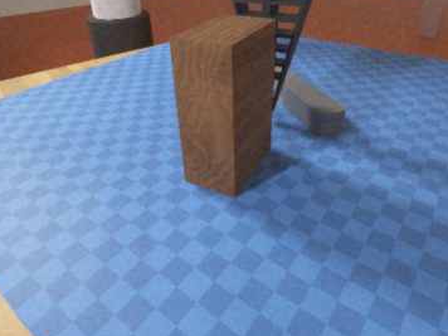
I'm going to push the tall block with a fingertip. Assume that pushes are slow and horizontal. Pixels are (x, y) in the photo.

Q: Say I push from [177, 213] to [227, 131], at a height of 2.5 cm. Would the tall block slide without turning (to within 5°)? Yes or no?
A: Yes
